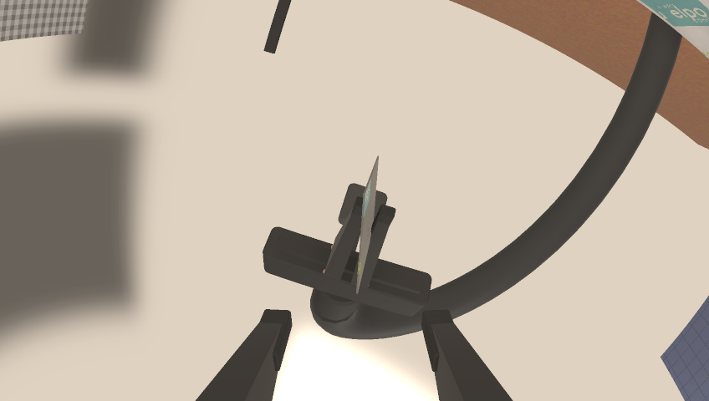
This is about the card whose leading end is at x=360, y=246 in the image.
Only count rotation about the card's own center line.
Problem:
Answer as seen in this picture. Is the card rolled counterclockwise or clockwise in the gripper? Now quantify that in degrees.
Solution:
Counterclockwise, 13°
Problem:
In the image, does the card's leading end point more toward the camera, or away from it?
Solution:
Toward
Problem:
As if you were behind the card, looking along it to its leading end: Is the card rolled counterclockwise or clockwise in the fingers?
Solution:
Clockwise
